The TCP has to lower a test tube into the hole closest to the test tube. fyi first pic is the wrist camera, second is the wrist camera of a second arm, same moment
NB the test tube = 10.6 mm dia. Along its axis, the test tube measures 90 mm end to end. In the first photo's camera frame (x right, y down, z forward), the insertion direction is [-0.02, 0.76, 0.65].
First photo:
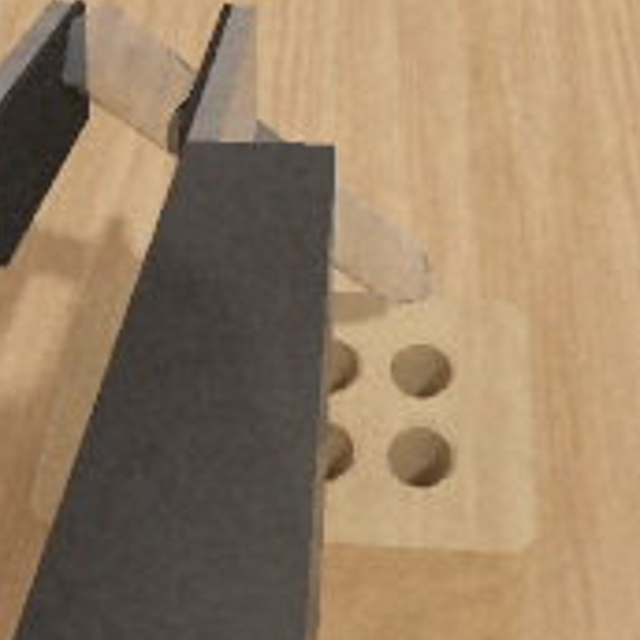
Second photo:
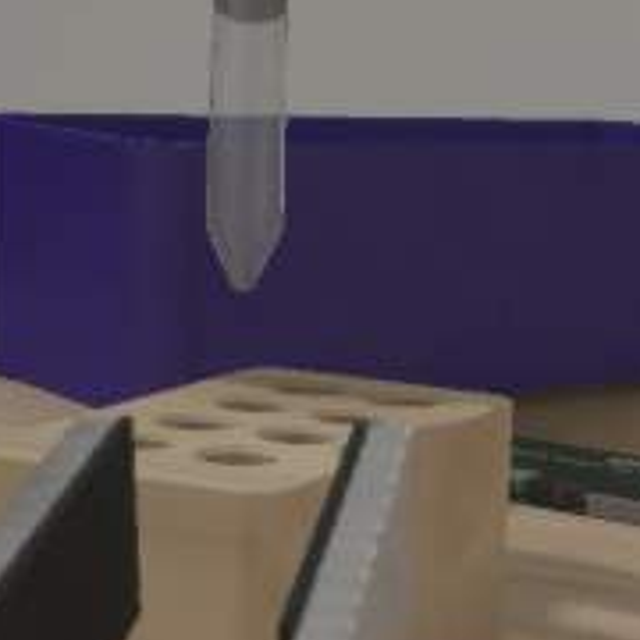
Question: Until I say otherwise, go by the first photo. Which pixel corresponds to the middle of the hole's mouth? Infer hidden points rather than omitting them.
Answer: (421, 367)

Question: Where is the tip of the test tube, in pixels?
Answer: (425, 292)

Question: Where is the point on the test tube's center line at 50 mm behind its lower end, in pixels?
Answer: (271, 177)

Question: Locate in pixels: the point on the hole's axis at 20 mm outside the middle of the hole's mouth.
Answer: (427, 300)

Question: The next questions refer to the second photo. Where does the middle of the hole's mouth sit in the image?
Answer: (240, 455)

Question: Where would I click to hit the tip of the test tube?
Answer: (242, 288)

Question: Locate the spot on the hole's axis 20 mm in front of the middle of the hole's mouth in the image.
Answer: (243, 312)

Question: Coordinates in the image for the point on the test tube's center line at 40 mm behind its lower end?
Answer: (250, 35)

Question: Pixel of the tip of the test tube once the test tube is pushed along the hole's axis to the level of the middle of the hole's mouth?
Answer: (238, 453)

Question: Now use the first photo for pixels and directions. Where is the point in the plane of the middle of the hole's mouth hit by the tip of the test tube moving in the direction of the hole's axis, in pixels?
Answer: (418, 369)

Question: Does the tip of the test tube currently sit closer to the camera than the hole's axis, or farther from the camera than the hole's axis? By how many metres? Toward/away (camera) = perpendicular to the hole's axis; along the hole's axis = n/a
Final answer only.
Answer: closer, 0.0006 m

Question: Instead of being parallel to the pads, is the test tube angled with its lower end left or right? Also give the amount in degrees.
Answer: right, 29 degrees

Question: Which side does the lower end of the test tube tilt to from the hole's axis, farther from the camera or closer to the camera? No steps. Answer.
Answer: farther

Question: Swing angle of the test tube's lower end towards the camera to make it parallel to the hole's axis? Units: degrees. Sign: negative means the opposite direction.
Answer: 19

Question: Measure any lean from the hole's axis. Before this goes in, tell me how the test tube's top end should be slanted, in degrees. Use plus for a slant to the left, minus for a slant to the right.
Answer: -27°

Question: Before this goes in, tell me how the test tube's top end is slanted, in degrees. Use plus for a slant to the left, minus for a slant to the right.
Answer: +27°
